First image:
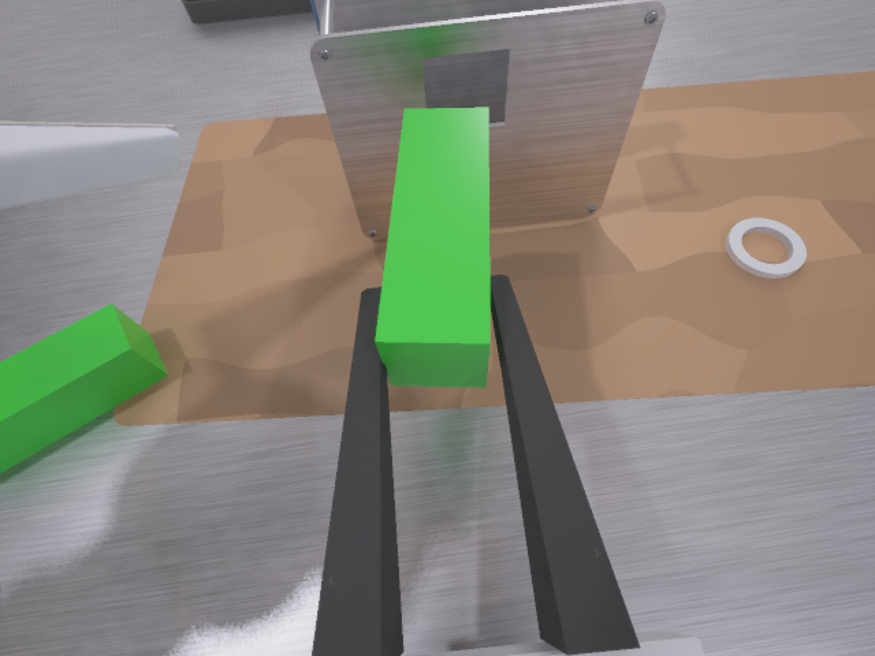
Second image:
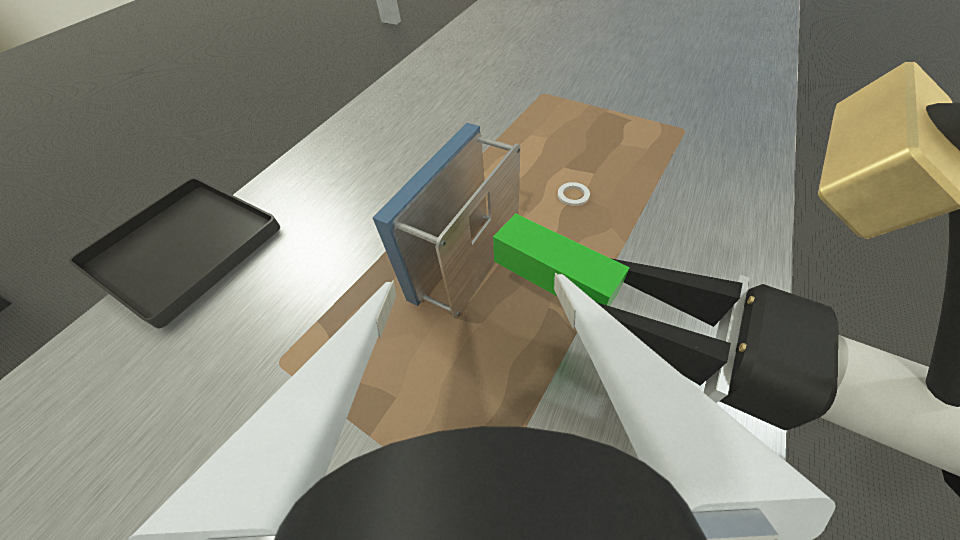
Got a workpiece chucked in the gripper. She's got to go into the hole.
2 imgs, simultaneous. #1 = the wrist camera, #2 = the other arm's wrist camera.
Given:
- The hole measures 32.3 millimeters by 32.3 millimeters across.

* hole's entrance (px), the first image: (466, 94)
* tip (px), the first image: (447, 143)
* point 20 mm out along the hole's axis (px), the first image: (472, 128)
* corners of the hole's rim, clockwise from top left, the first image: (421, 58), (510, 48), (505, 125), (428, 133)
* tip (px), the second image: (504, 237)
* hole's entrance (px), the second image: (480, 218)
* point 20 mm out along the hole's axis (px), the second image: (503, 226)
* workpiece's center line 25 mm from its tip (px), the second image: (532, 252)
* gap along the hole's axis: 26.7 mm
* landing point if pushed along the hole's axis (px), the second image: (474, 226)
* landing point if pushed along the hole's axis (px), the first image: (440, 96)
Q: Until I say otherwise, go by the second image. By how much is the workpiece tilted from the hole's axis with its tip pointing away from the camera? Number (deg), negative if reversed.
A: +5
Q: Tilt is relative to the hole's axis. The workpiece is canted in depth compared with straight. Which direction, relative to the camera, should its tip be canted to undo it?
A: Toward the camera
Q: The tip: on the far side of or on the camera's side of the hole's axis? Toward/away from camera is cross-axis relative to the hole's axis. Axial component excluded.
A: camera's side
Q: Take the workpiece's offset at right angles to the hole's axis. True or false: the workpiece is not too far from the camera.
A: True
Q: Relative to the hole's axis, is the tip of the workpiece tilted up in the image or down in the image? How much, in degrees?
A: 6° up
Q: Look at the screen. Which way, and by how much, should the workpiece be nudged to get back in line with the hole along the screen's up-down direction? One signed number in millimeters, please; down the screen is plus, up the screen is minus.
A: -7.7 mm
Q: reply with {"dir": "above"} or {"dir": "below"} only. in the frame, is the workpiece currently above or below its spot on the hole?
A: {"dir": "below"}
